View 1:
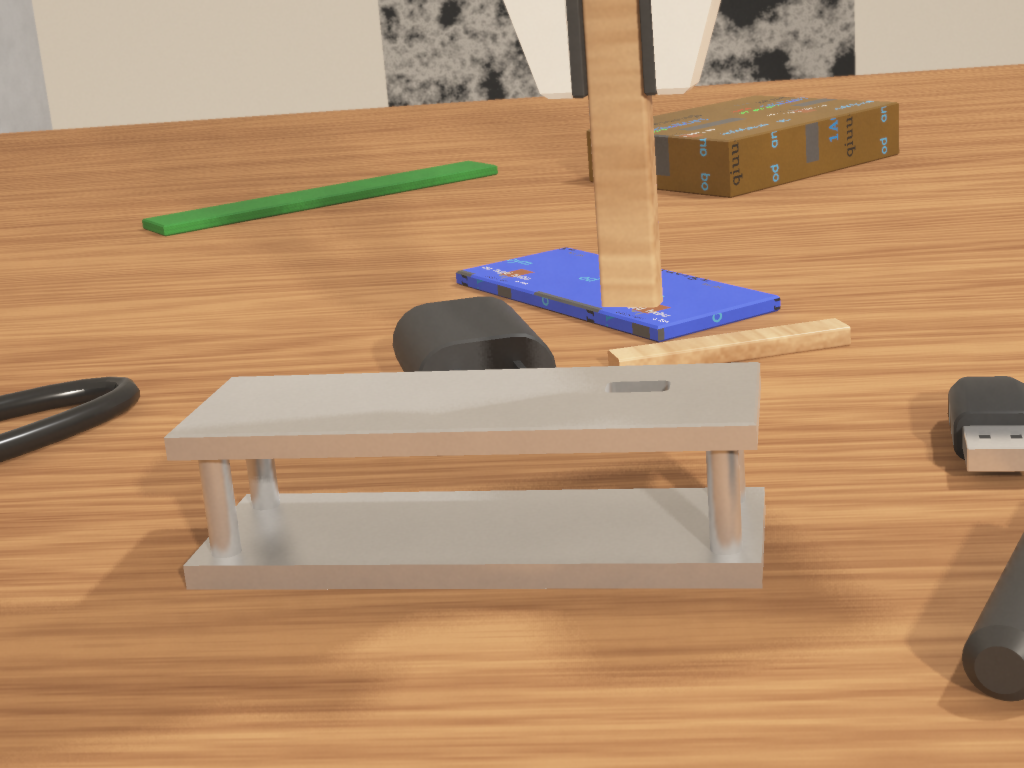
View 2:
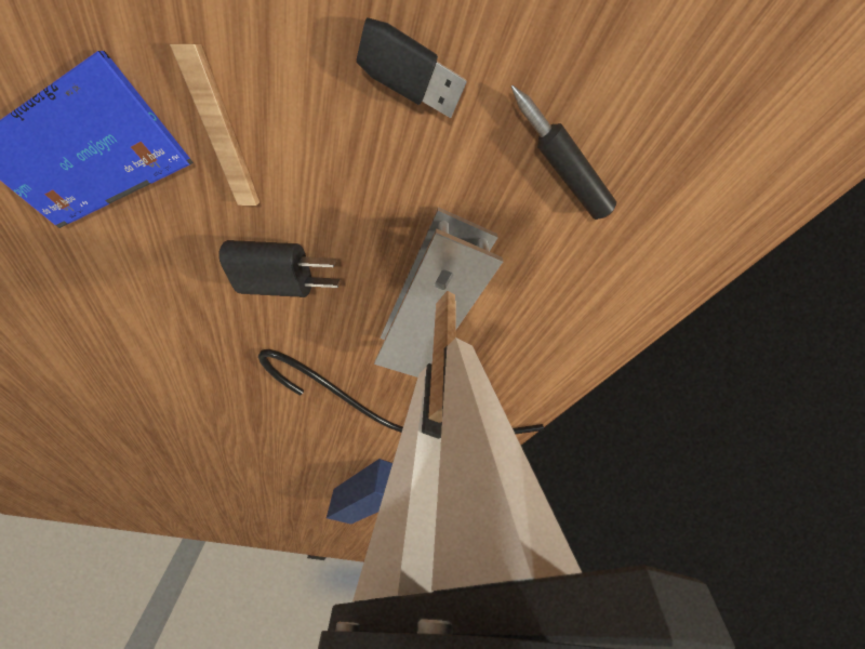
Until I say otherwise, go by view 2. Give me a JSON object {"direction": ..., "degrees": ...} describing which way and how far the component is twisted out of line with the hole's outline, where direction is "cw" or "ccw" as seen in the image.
{"direction": "cw", "degrees": 9.1}
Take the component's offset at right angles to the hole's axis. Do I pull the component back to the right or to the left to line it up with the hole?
left
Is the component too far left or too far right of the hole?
right
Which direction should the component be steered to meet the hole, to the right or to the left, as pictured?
It should be steered to the left.
